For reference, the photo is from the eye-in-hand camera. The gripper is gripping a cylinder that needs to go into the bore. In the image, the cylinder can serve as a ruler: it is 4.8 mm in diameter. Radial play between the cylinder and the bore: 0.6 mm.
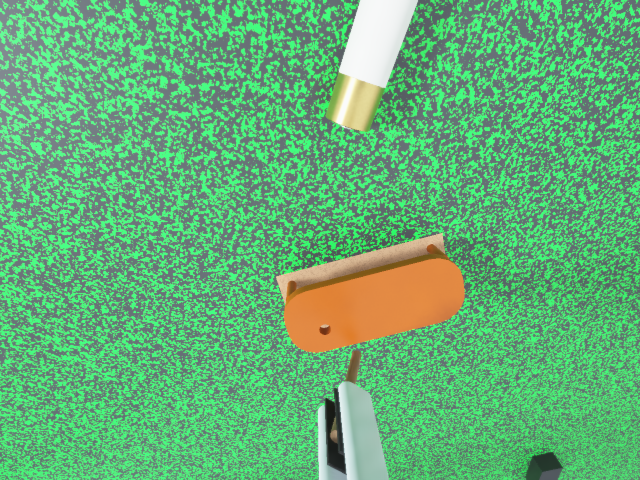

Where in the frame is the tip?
[356, 354]
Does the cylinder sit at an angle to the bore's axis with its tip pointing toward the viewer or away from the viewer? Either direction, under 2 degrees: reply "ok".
away
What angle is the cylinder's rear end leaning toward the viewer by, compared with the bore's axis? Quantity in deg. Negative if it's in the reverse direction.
+14
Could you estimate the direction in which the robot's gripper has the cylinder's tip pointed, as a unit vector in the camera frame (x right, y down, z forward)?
[0.23, -0.13, 0.96]
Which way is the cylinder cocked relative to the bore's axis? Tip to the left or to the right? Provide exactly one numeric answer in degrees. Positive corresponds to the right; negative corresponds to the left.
+14
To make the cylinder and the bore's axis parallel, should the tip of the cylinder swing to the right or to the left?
left
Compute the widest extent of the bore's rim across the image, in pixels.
12
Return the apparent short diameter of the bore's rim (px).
10
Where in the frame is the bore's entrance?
[325, 329]
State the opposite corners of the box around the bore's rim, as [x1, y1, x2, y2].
[319, 324, 331, 334]
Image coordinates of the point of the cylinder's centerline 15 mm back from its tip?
[352, 370]
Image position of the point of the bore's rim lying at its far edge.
[326, 334]
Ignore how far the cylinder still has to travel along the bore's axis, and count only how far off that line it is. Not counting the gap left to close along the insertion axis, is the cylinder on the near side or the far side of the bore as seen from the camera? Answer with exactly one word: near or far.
far
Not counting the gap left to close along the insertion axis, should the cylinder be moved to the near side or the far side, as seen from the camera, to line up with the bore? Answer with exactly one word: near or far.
near
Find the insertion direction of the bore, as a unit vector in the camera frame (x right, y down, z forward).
[-0.04, -0.32, 0.95]
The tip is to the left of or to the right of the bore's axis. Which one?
right
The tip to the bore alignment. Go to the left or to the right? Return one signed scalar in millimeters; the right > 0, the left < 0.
-13
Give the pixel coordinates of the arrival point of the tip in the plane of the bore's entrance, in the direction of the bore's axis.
[354, 347]
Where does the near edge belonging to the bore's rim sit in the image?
[324, 324]
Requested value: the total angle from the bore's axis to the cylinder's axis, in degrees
19
